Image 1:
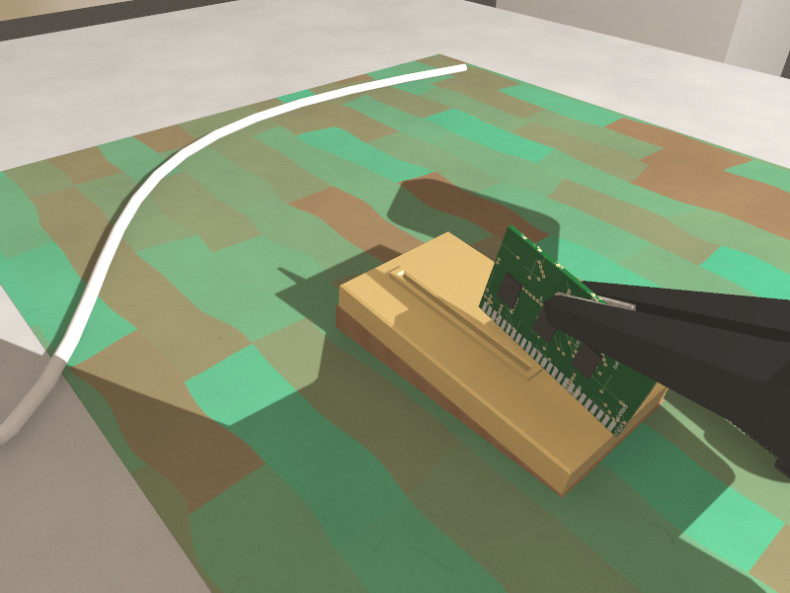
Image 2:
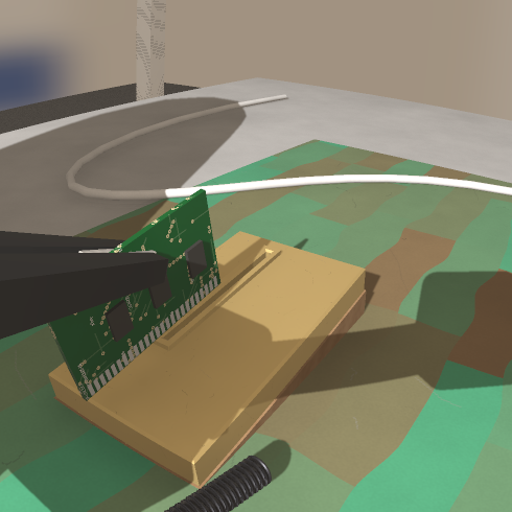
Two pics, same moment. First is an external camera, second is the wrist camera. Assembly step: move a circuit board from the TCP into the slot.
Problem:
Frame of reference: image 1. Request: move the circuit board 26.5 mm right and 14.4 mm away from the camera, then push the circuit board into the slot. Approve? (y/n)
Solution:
No. That move goes the wrong way. Tilt the circuit board's back end 5° left and 3° away from the camera, pivoting on its leading end. Turn it 4° counterclockwise, as seen from its back end. Shift the circuit board 26.5 mm left and 14.4 mm away from the camera. Then guide it straight in.
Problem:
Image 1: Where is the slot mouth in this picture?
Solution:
[461, 316]
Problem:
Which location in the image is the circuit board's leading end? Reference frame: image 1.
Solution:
[544, 366]
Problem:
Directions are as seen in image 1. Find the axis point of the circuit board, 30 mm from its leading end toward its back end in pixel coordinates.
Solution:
[582, 291]
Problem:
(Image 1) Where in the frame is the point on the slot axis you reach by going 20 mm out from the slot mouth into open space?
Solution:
[471, 265]
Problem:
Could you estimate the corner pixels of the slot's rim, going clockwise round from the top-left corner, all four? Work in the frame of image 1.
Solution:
[400, 274], [404, 272], [530, 365], [526, 368]
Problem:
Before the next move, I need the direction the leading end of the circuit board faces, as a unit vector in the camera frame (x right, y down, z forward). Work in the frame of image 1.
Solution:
[-0.15, 0.70, 0.70]
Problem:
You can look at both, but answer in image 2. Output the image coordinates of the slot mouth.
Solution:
[221, 289]
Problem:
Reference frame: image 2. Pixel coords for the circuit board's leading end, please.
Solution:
[156, 337]
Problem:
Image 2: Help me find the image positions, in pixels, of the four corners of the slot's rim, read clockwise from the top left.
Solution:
[162, 335], [265, 250], [270, 251], [168, 337]
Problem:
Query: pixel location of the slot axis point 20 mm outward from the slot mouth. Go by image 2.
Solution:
[217, 232]
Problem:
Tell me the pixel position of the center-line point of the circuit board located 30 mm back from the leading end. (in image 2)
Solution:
[130, 245]
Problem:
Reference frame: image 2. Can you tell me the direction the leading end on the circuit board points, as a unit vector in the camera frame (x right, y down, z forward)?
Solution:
[0.03, 0.84, 0.54]
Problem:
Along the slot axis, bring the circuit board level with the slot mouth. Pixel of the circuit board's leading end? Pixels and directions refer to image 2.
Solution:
[158, 345]
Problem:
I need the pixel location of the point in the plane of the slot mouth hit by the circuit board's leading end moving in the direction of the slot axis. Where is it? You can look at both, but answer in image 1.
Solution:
[541, 374]
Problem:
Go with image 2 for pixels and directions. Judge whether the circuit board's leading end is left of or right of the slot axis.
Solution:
Left
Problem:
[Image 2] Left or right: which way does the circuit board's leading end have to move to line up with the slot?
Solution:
Right
